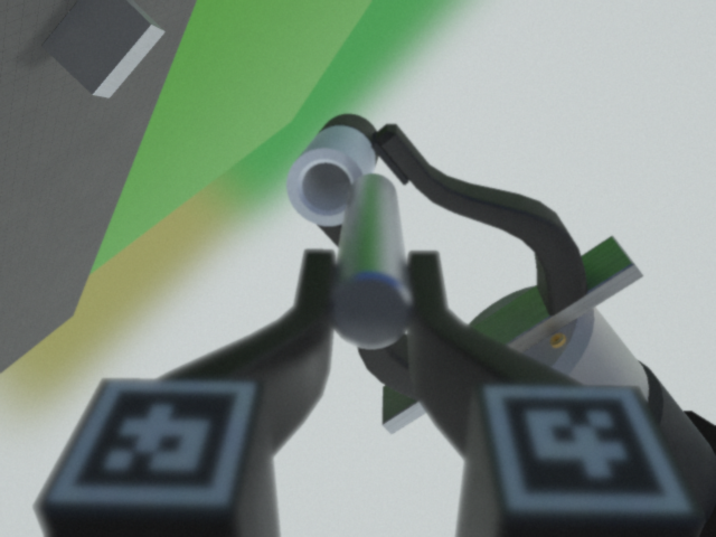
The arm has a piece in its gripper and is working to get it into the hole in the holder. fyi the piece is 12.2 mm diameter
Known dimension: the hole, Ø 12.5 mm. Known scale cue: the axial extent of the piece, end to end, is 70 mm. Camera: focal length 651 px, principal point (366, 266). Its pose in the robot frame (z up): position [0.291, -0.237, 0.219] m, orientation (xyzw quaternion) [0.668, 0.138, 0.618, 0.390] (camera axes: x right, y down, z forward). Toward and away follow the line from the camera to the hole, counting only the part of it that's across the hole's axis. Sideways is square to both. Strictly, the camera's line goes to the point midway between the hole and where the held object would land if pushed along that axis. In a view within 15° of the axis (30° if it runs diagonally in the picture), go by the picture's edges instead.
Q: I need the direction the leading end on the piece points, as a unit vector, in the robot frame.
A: [0.98, -0.10, -0.16]
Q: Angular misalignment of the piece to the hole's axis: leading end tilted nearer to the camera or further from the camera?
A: further
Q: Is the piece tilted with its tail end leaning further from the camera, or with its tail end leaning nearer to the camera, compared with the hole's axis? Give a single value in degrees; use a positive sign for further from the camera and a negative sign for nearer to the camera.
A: -5
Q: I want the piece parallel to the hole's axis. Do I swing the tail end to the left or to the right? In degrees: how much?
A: left, 3°
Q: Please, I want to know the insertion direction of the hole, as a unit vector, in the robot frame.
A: [0.99, 0.00, -0.14]
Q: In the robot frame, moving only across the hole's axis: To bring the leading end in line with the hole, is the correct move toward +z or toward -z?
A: -z
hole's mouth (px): (326, 188)
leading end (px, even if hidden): (372, 197)
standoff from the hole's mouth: 0.0014 m
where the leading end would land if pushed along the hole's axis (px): (372, 195)
